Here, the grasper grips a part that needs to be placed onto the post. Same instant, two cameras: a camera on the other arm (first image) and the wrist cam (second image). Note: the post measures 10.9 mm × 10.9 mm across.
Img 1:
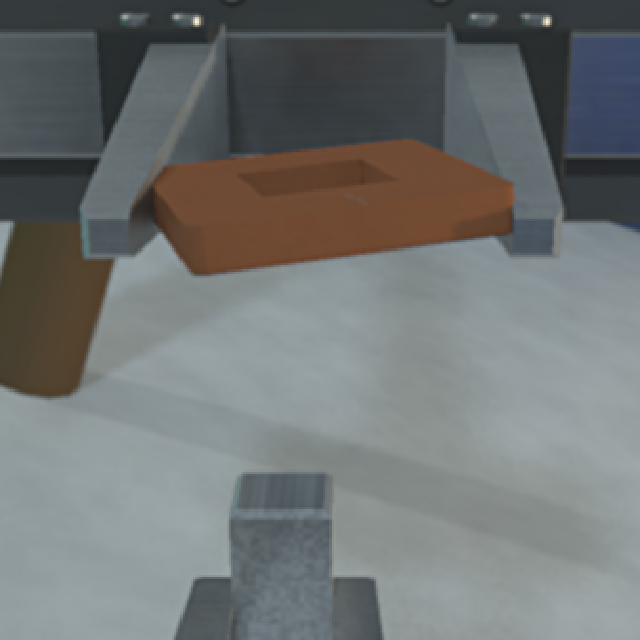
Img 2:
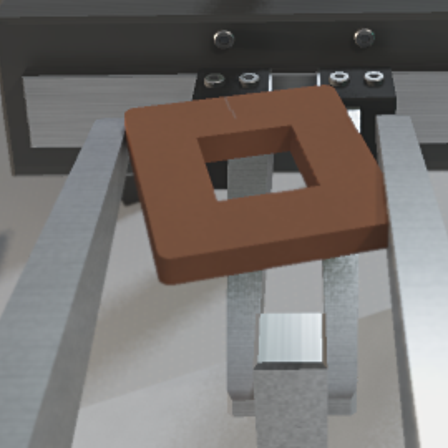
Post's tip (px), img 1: (282, 490)
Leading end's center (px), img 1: (317, 221)
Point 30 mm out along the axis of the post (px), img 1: (276, 218)
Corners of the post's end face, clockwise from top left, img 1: (243, 473), (326, 473), (324, 508), (236, 508)
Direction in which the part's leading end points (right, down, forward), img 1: [0.06, 0.93, 0.37]
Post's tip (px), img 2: (290, 337)
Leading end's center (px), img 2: (255, 187)
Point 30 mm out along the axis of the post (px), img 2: (286, 179)
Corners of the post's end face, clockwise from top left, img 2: (260, 314), (320, 313), (322, 361), (258, 362)
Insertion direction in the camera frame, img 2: [0.01, 0.87, 0.49]
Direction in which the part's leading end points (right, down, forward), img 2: [-0.05, 0.87, 0.48]
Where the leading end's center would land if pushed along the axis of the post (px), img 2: (262, 342)
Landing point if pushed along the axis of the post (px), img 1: (320, 486)
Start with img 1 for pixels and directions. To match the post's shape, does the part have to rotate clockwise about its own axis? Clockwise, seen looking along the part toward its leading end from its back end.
Yes
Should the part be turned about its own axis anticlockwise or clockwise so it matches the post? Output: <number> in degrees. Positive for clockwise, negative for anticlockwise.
16
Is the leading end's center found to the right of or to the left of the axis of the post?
Right
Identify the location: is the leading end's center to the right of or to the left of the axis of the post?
Right
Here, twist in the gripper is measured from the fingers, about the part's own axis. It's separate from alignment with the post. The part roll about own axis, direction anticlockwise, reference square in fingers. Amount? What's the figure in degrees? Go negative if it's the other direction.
16
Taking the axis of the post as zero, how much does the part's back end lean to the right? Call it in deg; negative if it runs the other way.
-4
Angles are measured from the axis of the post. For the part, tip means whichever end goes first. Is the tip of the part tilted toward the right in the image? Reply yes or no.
yes
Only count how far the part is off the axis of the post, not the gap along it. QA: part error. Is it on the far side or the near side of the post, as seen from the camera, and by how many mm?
Far side, 1 mm
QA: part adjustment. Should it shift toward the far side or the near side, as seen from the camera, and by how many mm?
Near side, 1 mm
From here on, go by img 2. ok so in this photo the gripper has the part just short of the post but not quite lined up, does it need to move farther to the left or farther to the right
farther to the right
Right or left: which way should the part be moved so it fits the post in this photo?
right
